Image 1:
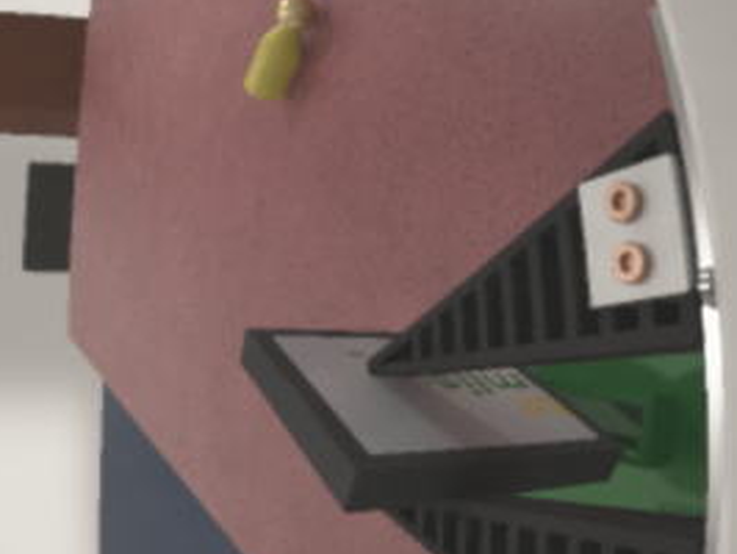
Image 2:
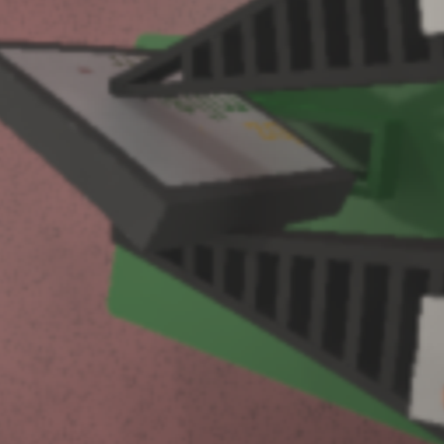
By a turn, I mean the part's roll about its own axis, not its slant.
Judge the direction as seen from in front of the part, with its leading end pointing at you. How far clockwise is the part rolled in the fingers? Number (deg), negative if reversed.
-31.2
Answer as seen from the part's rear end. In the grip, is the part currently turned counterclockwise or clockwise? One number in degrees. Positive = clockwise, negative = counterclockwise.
31.2
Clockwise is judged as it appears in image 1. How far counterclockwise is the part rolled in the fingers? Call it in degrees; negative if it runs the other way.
-31.2
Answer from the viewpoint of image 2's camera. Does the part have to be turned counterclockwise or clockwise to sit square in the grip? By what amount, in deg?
counterclockwise, 31.2 degrees
